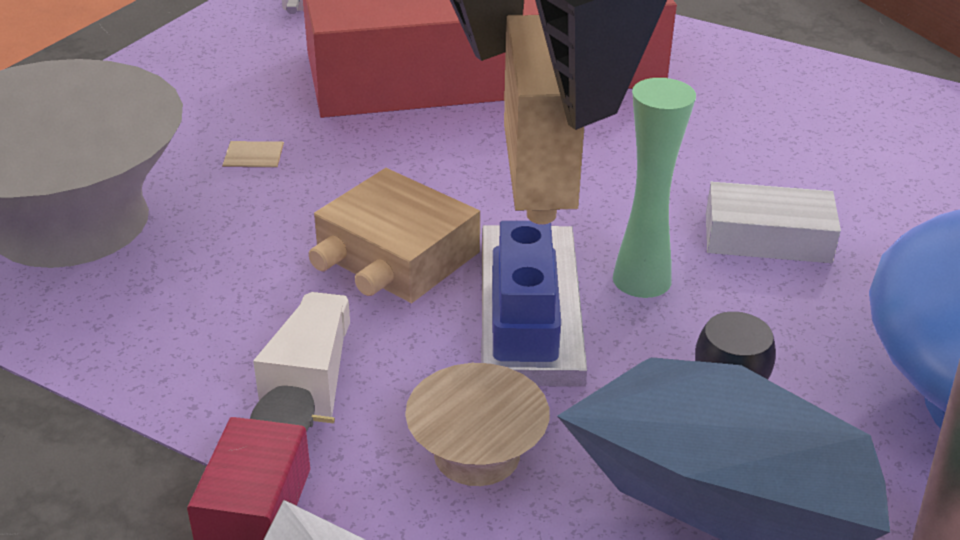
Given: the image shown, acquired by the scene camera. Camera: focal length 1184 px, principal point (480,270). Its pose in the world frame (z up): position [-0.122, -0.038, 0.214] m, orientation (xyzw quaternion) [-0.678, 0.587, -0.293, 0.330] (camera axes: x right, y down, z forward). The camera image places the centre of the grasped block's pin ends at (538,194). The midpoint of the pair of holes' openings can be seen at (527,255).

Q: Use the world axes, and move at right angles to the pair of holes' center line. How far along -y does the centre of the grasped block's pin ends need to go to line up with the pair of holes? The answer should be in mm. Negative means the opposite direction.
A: -2.1
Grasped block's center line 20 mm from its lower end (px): (540,137)

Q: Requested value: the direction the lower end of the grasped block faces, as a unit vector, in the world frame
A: [0.04, 0.00, -1.00]
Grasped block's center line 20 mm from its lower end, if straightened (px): (540,136)

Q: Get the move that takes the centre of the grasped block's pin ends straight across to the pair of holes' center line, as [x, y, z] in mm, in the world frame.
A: [-4.6, 2.1, 0.0]
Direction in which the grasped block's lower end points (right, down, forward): [-0.01, 0.76, 0.64]

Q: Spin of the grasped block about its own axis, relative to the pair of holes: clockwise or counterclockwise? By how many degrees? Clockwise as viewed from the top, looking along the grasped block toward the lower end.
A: 3.3° counterclockwise

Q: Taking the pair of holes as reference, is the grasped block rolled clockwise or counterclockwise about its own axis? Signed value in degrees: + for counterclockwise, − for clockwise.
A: 3.3

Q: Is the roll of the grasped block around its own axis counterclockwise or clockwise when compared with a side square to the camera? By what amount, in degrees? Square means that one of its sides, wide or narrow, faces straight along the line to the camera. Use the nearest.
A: 6.9° counterclockwise

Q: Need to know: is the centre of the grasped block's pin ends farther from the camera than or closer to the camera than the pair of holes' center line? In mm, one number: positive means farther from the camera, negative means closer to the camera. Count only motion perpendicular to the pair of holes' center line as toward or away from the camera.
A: 4.4

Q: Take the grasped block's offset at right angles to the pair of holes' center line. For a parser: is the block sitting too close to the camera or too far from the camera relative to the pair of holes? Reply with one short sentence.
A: It is too far from the camera.

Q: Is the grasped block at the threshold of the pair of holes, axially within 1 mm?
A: No

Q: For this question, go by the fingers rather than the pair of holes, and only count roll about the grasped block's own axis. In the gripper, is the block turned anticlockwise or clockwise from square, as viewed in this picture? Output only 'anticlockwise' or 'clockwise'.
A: clockwise
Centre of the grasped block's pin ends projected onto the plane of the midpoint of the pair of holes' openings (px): (535,246)

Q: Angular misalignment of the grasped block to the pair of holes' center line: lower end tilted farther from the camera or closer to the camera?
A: Farther

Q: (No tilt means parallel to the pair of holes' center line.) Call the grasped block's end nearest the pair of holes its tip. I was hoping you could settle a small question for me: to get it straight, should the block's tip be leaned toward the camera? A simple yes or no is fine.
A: Yes
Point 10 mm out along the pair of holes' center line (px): (528,228)

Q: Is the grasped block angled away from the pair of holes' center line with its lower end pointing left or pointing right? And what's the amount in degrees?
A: 0.1° right

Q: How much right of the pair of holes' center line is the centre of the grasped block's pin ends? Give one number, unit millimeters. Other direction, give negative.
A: 2.4

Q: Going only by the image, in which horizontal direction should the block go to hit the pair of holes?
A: Leftward
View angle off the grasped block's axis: 53.6°
